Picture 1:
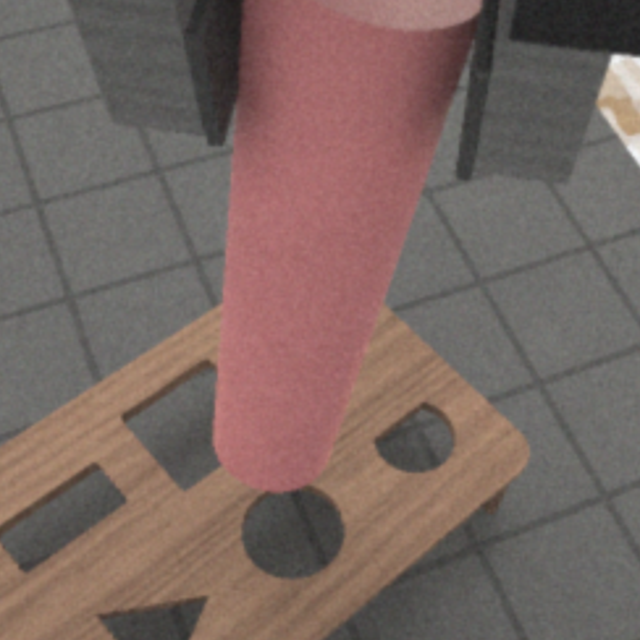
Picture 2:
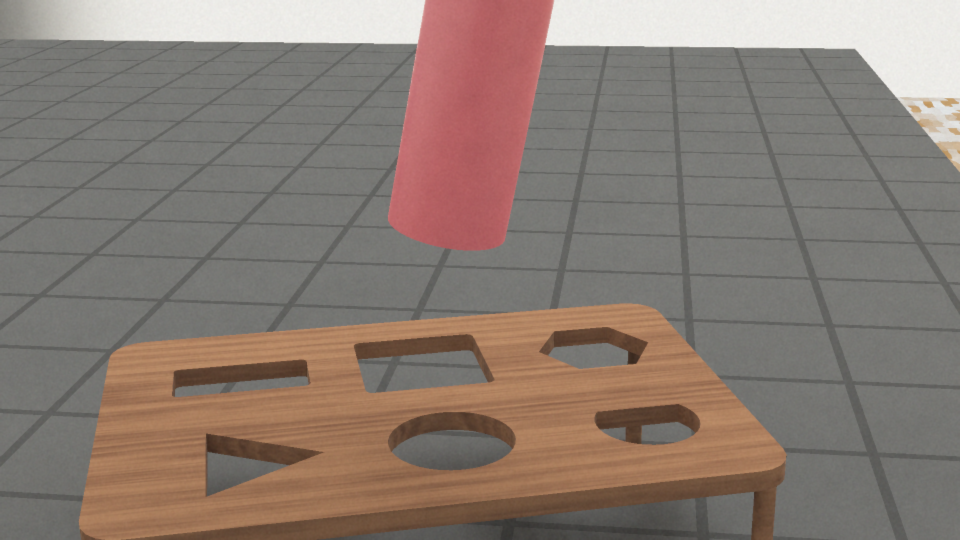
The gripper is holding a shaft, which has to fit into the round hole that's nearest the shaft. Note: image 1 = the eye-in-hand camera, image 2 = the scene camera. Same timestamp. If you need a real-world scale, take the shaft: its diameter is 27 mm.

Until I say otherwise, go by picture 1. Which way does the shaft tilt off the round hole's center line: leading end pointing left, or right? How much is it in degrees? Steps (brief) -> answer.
Leading end at (273, 440)
50 mm back along its center line: (304, 287)
If it were straight, that would be at (248, 298)
The difference has a component of 57.9 px right
At about 5.93 px/mm, that's 57.9 / 5.93 = 9.8 mm
Its top leans asin(9.8 / 50) = 11° that way, so its leading end points left
Answer: 11 degrees left
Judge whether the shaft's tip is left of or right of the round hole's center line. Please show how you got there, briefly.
Leading end at (273, 440), round hole at (293, 530)
Gap along the axis ≈ 52.3 mm
Pushed straight in, it lands at (288, 524)
Its miss has a component of 3.6 px left
Scale that way ≈ 3.43 px/mm
Offset = 3.6 / 3.43 = 1.0 mm
Answer: Left
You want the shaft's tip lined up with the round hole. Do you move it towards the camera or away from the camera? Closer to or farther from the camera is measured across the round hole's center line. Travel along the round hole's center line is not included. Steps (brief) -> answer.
Picture 1: leading end at (273, 440), round hole at (293, 530)
Picture 2: leading end at (446, 227), round hole at (451, 439)
Let g be the gap along the axis, d the offset away from picture 1's camera, and s the offset to the right in picture 1
s ≈ -1.1 mm
In picture 1 it looks 21.2 mm out along the axis: 0.37 g + 0.93 d + 0.01 s = 21.2
In picture 2 it looks 47.6 mm out along the axis: 0.89 g + 0.42 d - 0.16 s = 47.6
Solving: g = 52.4 mm, d = 2.0 mm
Answer: Towards
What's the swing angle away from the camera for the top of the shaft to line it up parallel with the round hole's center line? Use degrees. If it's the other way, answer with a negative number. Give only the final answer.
-2
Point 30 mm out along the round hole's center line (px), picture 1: (285, 487)
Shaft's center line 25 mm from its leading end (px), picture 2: (466, 121)
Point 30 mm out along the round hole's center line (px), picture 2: (449, 322)
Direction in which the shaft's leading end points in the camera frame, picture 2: [-0.18, 0.92, 0.36]
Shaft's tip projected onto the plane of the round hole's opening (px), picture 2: (450, 435)
